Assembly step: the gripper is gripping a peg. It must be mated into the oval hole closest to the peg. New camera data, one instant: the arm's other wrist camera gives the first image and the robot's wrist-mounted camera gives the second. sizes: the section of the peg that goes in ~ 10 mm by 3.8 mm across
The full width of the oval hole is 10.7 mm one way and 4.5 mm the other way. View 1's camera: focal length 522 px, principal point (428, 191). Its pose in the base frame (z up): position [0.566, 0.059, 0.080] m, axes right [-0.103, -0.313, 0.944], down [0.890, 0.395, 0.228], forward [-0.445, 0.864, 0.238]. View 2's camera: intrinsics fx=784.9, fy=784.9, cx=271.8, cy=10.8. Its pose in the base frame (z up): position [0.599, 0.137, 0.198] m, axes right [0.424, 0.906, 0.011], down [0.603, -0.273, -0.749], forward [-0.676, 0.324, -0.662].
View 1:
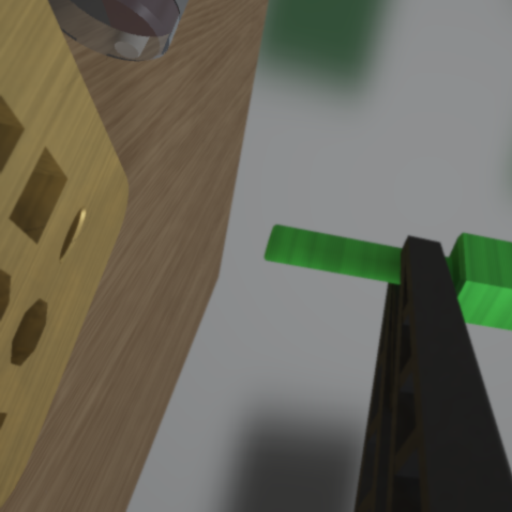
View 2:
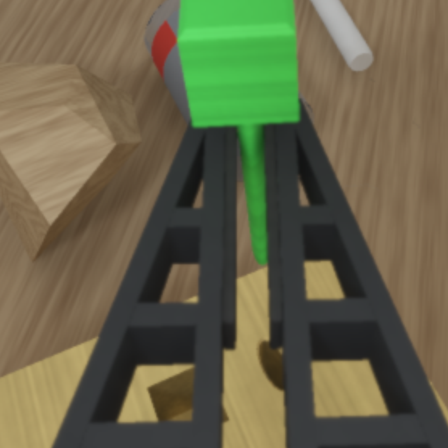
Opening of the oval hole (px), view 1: (73, 234)
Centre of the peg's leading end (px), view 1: (268, 241)
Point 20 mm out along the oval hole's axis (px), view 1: (184, 255)
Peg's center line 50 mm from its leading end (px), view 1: (492, 282)
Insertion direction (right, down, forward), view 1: [-0.94, -0.23, -0.24]
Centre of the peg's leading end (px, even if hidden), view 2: (262, 240)
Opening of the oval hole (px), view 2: (274, 363)
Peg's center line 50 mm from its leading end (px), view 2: (241, 38)
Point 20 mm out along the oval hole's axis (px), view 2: (275, 313)
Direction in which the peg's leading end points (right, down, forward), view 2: [0.05, 0.73, 0.68]
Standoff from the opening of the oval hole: 34.9 mm
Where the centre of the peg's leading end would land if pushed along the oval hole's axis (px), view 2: (261, 335)
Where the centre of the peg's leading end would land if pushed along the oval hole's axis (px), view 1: (86, 204)
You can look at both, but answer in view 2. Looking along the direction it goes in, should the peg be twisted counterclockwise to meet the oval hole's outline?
Yes.
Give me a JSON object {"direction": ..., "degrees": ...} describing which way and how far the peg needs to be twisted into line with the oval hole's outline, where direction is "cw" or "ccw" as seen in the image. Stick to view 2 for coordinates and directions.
{"direction": "ccw", "degrees": 23}
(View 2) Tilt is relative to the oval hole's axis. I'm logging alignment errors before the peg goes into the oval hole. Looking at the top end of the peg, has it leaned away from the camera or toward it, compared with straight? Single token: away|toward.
toward
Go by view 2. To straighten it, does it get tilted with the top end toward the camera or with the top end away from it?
Top away
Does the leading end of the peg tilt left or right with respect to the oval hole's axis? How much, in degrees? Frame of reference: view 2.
Right, 3°
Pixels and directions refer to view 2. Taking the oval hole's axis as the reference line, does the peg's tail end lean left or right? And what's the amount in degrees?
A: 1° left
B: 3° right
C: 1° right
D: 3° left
D
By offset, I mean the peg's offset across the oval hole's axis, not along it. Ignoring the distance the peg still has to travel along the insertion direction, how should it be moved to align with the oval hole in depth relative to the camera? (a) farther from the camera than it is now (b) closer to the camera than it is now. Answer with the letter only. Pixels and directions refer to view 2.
b
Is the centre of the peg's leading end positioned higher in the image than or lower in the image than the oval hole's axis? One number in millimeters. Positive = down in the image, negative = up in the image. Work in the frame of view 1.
-6.0
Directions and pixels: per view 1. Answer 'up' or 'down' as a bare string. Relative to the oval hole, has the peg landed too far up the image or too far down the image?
up
